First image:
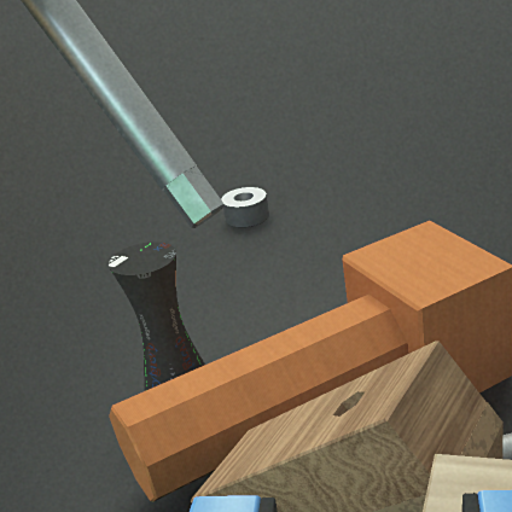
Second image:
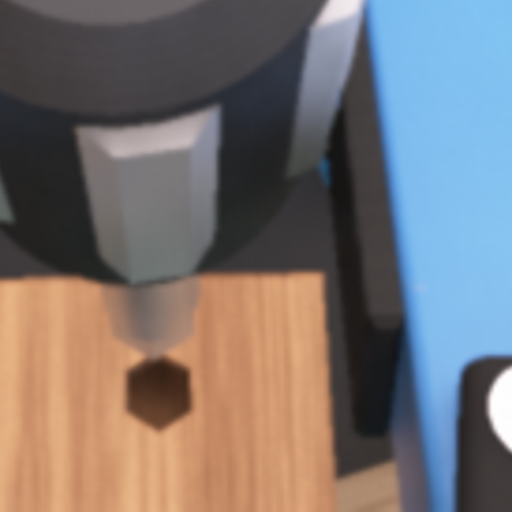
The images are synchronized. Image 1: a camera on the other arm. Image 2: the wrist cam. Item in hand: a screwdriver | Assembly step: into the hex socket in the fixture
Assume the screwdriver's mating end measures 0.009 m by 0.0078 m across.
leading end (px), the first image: [208, 217]
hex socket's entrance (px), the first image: [348, 403]
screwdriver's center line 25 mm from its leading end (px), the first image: [134, 117]
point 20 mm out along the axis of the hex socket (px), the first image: [292, 335]
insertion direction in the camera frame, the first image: [0.61, 0.76, 0.24]
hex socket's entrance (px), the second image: [158, 390]
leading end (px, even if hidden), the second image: [152, 312]
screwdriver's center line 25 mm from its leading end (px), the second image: [147, 251]
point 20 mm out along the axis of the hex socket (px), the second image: [156, 376]
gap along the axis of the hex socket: 0.0505 m
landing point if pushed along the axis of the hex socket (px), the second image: [158, 362]
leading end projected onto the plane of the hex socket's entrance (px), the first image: [355, 395]
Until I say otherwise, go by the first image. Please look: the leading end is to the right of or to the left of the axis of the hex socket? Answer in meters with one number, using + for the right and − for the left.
0.0024
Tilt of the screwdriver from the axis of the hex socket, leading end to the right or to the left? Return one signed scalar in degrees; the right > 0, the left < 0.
-3
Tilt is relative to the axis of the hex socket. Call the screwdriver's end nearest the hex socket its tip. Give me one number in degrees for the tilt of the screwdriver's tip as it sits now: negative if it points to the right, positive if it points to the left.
+3°
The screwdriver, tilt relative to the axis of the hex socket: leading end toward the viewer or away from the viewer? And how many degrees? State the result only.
3 deg toward
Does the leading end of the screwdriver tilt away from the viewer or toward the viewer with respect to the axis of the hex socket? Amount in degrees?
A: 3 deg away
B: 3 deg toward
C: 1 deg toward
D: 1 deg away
B
